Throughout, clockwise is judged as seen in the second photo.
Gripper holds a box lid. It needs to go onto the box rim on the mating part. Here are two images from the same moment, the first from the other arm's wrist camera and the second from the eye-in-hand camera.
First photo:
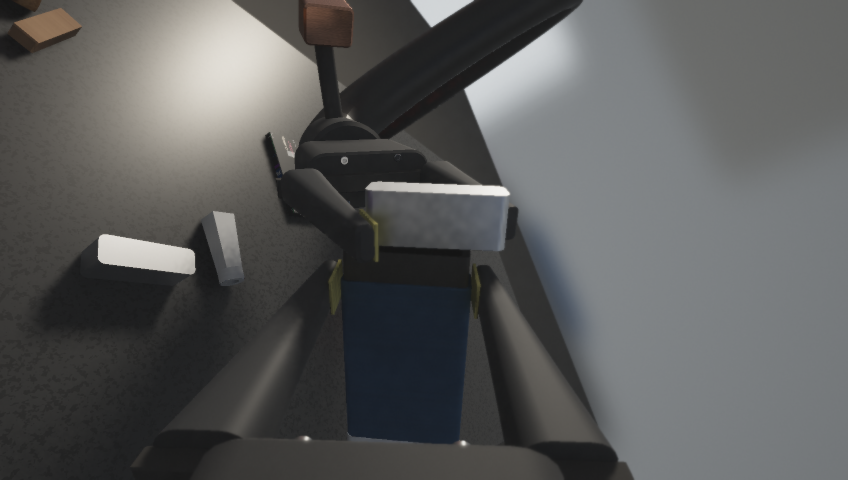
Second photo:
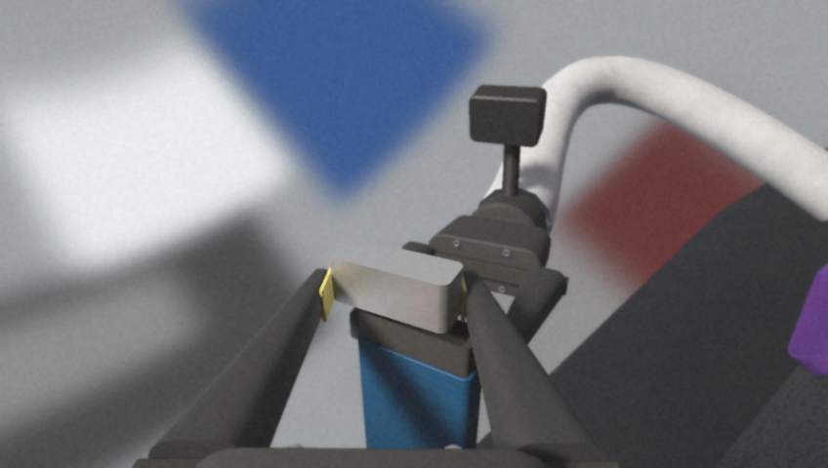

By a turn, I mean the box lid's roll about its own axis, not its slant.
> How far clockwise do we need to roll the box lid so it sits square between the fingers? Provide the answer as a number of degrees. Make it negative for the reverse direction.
-27.3
